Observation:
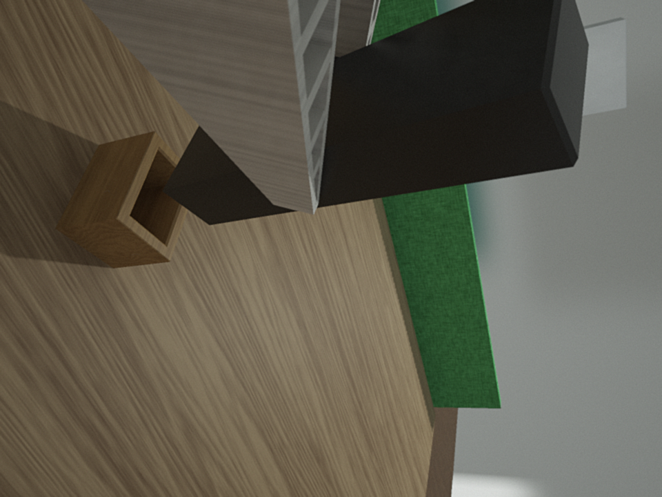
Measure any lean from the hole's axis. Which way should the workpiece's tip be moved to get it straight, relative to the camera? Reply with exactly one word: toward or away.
toward
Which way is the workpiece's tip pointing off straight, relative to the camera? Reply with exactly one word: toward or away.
away
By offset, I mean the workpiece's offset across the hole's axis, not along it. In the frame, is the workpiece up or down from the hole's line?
It's up from the line in the frame.
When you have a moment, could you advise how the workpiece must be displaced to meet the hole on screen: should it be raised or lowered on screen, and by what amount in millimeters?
Lowered, 8 mm
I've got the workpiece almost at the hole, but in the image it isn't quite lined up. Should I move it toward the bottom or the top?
bottom
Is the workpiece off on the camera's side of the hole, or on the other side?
the camera's side
